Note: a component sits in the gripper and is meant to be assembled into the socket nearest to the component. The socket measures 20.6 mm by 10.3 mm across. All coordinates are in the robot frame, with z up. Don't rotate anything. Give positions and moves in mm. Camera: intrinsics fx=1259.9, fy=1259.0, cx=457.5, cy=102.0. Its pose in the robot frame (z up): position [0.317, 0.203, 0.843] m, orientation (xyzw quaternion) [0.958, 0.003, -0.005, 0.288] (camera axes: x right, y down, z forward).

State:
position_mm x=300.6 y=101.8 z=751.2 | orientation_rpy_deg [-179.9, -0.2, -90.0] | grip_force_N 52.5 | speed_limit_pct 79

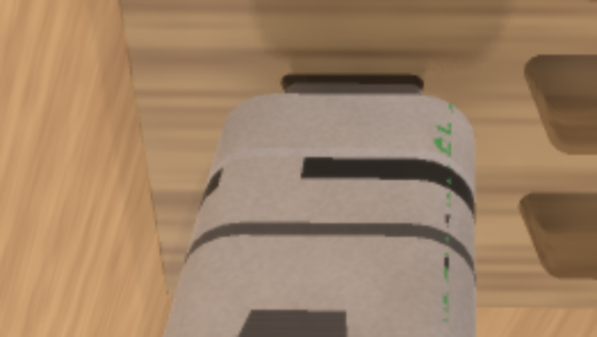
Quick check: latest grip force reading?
52.5 N
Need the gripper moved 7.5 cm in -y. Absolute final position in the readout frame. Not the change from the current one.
x=300.6 y=26.8 z=751.2
